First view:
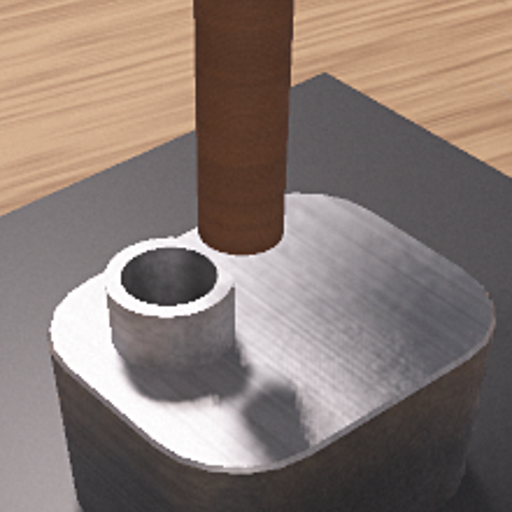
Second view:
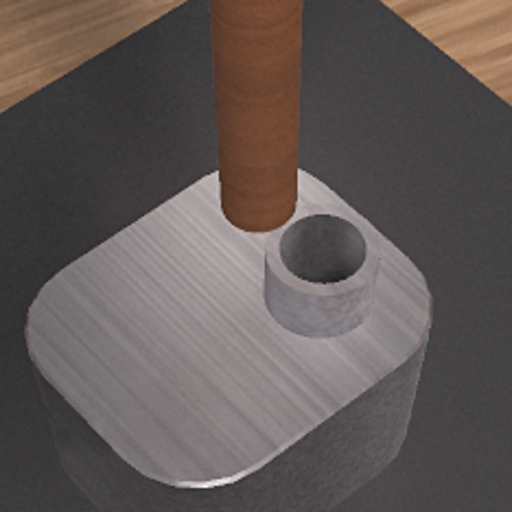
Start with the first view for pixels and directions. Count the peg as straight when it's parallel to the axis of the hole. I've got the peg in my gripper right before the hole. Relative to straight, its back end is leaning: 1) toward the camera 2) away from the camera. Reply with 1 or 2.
2
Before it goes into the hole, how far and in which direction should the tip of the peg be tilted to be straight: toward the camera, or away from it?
2° away from the camera
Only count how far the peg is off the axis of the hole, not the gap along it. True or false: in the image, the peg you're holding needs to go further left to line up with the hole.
True
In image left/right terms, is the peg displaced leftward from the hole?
No
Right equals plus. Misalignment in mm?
7.5 mm
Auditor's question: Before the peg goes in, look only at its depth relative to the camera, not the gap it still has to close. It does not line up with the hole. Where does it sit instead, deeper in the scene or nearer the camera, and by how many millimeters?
Nearer the camera, 1.4 mm
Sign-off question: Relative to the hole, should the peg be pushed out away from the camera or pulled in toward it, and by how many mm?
Out away from the camera, 1.4 mm
